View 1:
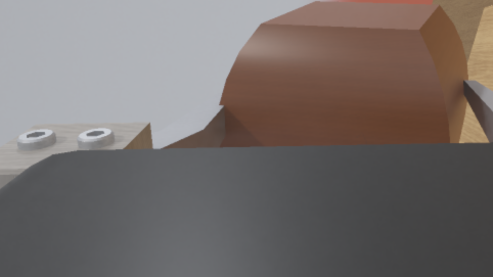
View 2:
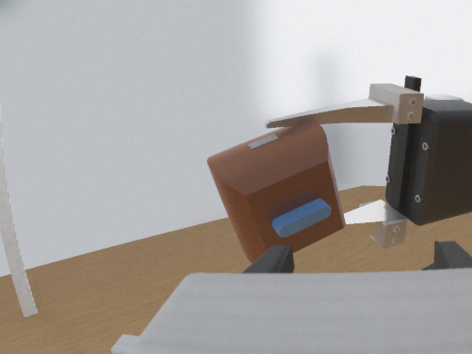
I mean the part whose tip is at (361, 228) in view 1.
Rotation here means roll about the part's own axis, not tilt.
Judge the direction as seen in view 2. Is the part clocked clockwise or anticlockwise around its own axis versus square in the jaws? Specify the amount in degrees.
Anticlockwise, 15°
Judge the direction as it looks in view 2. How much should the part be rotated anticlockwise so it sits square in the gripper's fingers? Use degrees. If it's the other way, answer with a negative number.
-15
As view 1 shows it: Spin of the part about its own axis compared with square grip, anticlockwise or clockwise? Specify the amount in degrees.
Clockwise, 15°
